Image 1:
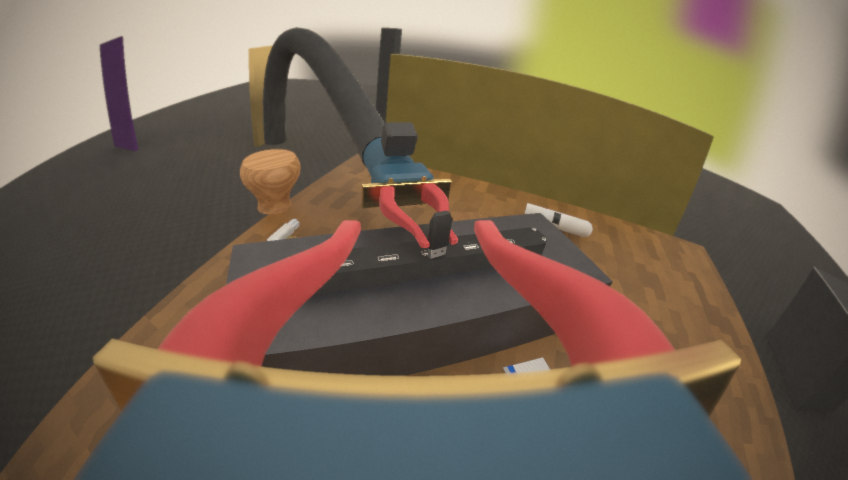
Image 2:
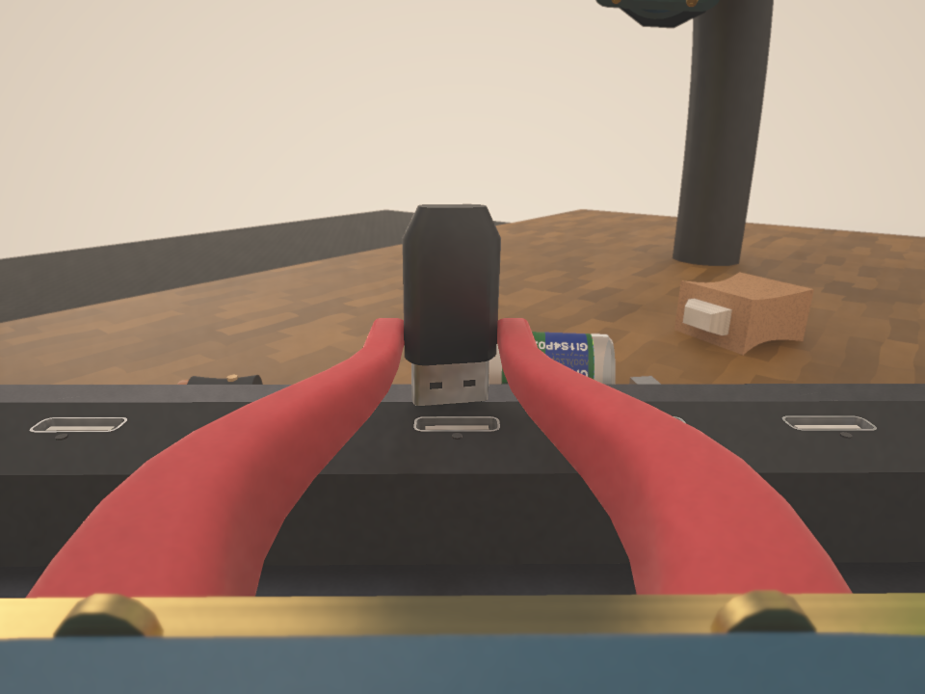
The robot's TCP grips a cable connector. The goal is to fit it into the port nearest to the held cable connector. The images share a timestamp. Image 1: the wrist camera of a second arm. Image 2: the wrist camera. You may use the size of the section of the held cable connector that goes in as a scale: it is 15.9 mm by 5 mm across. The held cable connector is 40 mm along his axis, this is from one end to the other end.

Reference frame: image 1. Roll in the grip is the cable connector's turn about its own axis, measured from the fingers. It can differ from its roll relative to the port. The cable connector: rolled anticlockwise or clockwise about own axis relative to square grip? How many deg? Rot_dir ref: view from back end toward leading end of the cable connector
Anticlockwise, 12°
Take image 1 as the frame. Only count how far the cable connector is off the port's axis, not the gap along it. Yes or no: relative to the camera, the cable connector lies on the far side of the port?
No
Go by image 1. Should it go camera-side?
No.
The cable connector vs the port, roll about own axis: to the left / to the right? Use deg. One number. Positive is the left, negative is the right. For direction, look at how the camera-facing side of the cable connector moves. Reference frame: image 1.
-12
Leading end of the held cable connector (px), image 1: (436, 254)
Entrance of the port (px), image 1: (431, 252)
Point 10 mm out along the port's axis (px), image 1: (433, 242)
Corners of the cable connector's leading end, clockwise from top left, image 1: (426, 255), (442, 250), (446, 254), (430, 259)
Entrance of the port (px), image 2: (457, 423)
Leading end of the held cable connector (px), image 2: (450, 399)
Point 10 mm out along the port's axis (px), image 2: (457, 377)
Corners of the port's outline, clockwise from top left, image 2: (417, 417), (496, 417), (498, 430), (415, 430)
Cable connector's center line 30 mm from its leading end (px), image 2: (451, 257)
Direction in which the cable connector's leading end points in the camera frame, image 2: [-0.02, 0.94, 0.34]
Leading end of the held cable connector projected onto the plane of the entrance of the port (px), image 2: (450, 408)
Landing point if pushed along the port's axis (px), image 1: (436, 256)
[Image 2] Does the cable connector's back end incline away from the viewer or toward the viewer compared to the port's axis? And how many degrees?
0°
